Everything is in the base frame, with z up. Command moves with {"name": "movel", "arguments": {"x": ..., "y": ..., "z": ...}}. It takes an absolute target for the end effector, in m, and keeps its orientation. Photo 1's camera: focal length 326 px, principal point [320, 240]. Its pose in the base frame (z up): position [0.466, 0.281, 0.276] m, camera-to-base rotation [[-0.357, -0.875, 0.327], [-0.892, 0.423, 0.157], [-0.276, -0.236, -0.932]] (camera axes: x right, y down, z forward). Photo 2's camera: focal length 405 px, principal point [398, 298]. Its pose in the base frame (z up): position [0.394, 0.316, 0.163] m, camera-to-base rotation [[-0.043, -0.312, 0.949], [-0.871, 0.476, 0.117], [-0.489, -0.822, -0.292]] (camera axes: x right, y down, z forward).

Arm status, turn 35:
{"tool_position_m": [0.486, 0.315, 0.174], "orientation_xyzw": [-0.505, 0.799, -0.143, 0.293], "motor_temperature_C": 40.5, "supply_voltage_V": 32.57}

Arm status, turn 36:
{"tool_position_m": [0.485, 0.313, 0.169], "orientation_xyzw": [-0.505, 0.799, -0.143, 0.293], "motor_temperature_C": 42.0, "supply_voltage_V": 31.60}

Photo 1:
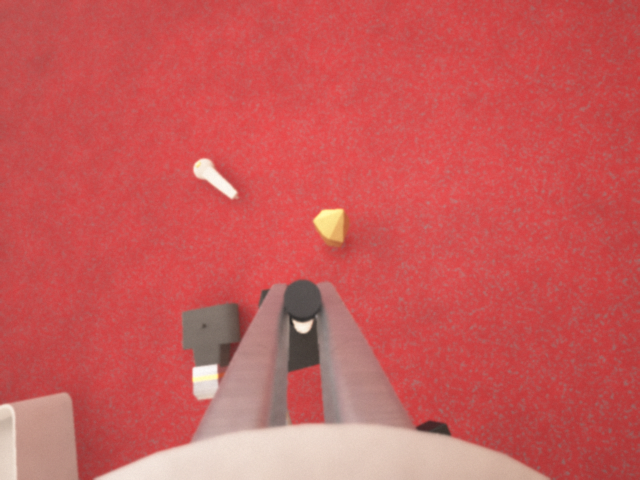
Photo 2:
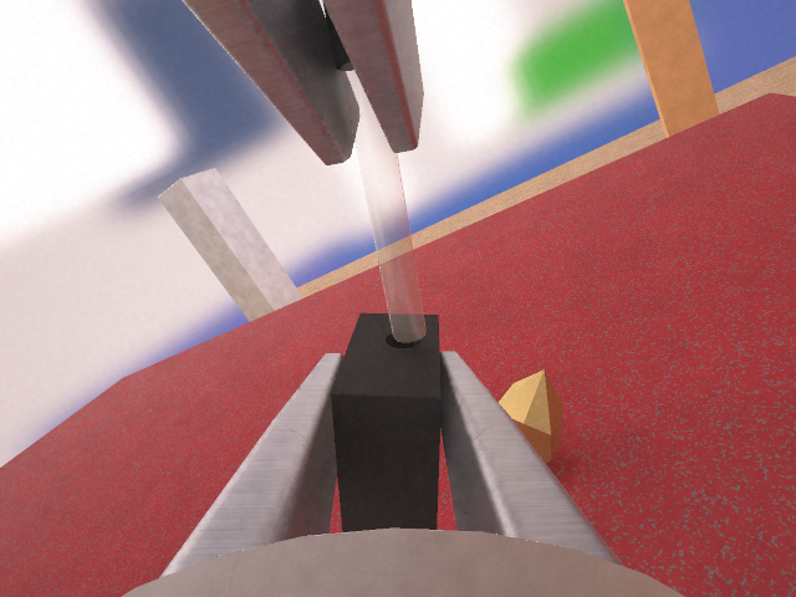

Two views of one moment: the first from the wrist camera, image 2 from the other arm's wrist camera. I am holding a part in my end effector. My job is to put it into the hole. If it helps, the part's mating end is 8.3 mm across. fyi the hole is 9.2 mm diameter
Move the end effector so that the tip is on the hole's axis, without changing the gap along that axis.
{"name": "movel", "arguments": {"x": 0.490, "y": 0.314, "z": 0.170}}

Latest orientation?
[-0.505, 0.799, -0.143, 0.293]
